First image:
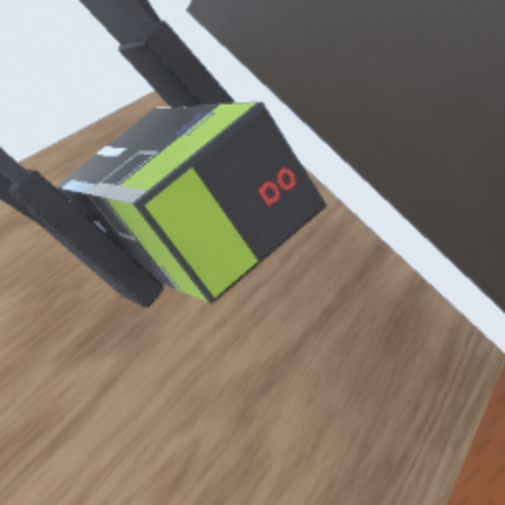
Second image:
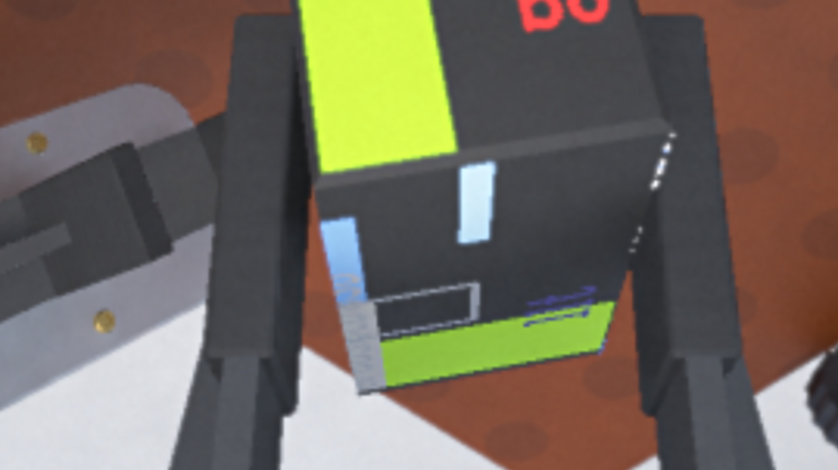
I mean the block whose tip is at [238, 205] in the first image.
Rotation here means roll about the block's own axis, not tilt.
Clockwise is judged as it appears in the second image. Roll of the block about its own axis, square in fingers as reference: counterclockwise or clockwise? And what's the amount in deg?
10° counterclockwise
